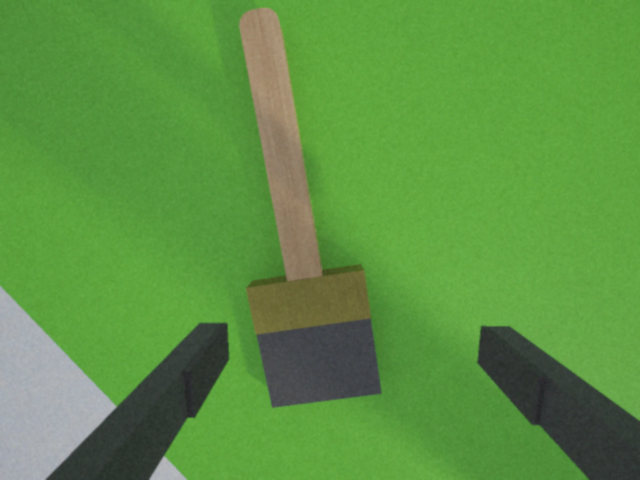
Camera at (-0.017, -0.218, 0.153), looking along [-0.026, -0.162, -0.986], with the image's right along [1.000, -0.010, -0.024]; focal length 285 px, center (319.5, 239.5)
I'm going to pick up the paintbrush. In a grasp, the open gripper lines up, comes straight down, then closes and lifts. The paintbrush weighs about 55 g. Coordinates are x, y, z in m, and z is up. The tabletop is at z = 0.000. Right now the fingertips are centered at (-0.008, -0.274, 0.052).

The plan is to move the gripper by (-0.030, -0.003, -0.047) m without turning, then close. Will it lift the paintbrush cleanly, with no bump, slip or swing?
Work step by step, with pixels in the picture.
Open fingertips: (205, 301) and (377, 303)
Their height above the table: 0.004 m
Way in: clear.
The fingers overlap it by 0.009 m from their tips.
Width at the pads: 0.062 m
Once gripped, the pads press on it head-on.
Weight: about 55 g
Center of mass: (305, 274), 0.019 m horizontally from the middle of where it's gripped
The pads can hold that.
Answer: Yes

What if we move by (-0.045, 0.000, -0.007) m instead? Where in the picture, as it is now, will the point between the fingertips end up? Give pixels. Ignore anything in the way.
(241, 333)

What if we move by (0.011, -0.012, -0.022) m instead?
(372, 342)

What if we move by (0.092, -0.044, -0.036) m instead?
(521, 385)

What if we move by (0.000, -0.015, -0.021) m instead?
(348, 348)

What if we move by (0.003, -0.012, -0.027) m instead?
(353, 335)

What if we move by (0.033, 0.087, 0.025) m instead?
(502, 63)

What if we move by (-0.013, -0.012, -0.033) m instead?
(320, 329)

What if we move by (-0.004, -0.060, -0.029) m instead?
(339, 420)
